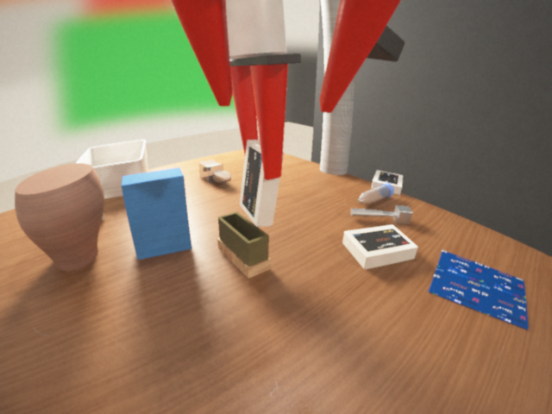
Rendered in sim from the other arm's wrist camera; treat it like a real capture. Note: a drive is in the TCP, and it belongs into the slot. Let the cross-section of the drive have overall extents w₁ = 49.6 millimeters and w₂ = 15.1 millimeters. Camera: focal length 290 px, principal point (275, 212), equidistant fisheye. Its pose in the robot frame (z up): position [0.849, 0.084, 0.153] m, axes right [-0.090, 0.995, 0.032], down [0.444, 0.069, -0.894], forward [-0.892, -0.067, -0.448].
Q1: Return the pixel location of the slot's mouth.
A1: (241, 225)

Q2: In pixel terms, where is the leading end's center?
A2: (254, 215)

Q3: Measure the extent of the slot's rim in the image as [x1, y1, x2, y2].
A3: [221, 213, 265, 240]

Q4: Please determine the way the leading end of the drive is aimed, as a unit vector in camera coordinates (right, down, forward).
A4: [-0.15, 0.92, 0.37]

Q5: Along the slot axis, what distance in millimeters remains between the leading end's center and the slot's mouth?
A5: 7.2 mm

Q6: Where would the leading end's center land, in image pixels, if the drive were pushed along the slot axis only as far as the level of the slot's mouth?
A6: (254, 221)

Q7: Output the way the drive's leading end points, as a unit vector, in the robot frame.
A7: [0.09, -0.11, -0.99]

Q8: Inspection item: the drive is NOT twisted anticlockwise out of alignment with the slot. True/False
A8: True

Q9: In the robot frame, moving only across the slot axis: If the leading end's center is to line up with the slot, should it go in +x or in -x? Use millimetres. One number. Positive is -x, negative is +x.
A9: -9.5

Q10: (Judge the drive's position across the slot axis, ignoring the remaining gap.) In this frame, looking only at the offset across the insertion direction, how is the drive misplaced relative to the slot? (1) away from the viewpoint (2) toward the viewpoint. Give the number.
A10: 1

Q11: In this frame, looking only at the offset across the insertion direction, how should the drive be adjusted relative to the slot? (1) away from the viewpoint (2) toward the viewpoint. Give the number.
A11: 2

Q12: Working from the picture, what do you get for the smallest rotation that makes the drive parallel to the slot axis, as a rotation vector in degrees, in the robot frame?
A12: [6, 5, 0]

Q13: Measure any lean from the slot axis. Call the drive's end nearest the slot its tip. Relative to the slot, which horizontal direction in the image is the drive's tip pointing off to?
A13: Left

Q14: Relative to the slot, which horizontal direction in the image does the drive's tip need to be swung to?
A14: Right

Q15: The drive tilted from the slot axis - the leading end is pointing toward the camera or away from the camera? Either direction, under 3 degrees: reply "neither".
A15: toward

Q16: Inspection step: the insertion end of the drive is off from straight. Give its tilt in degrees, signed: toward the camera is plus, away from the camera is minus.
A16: 4°

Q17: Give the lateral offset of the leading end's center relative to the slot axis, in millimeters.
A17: 14.2 mm
